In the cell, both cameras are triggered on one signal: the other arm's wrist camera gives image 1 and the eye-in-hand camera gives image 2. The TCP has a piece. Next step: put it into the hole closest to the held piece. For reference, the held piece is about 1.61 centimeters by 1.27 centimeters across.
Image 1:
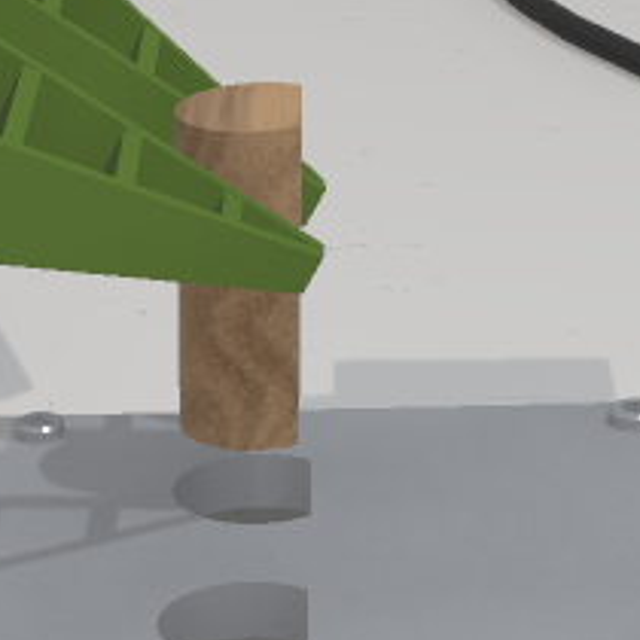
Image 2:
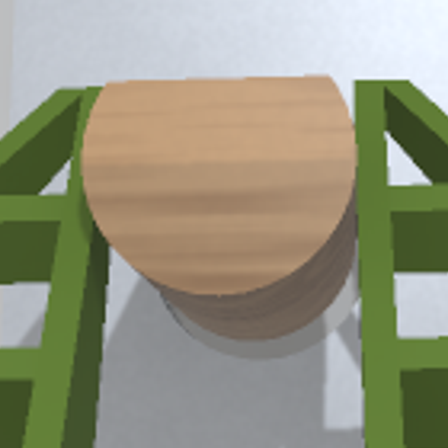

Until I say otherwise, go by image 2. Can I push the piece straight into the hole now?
Yes. It's lined up and straight, so guide it straight in.
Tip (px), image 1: x=255, y=420
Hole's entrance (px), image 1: x=257, y=488
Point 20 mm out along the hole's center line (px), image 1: x=257, y=312
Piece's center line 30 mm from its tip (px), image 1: x=255, y=145
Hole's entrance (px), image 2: x=260, y=246
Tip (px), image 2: x=253, y=236
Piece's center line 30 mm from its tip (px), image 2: x=224, y=167
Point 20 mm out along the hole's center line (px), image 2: x=245, y=209
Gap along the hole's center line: 8 mm
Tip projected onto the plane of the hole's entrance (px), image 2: x=259, y=249
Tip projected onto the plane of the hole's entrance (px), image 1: x=255, y=487
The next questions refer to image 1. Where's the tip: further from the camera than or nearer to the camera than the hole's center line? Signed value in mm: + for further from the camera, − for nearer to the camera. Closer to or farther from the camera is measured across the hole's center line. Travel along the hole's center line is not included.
0
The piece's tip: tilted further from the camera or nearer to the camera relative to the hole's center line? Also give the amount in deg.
0°
